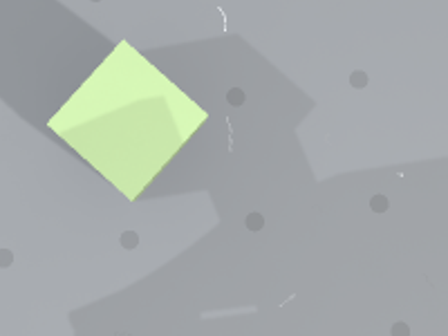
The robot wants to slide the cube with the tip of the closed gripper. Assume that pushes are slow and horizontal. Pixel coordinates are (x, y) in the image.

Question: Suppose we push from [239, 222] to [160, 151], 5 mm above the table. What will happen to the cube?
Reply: It slides along with almost no turn.
